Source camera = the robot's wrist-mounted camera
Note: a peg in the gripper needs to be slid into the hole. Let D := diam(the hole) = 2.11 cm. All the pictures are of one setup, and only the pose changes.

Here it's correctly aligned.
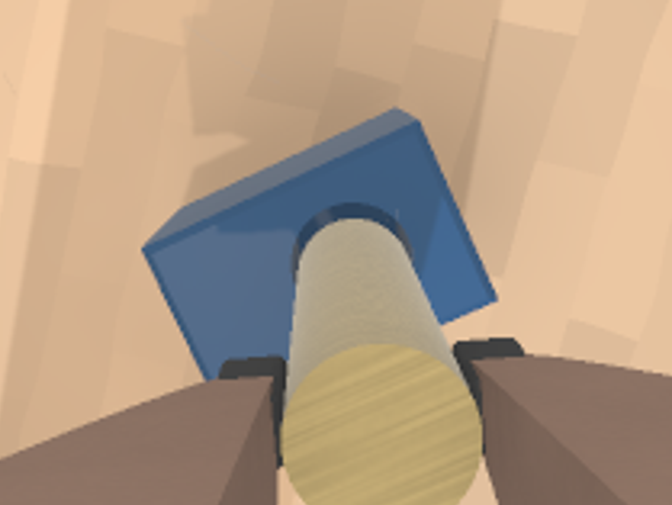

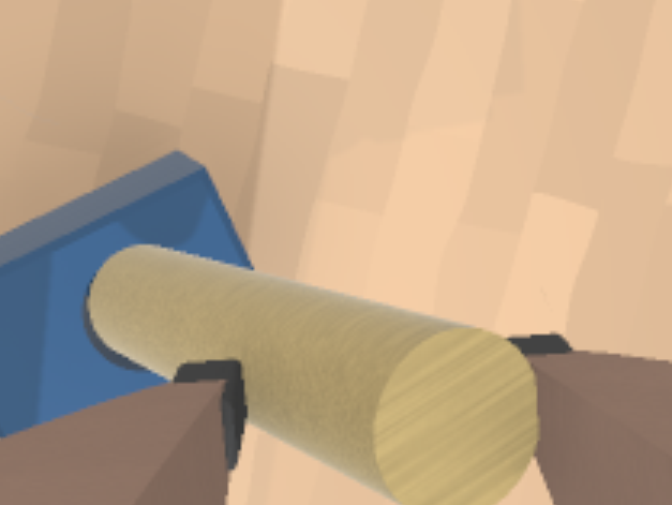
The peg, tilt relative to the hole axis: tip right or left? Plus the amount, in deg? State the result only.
16 degrees left
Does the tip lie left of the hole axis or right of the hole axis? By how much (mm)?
1 mm left
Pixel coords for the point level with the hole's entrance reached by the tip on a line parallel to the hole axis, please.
(140, 287)
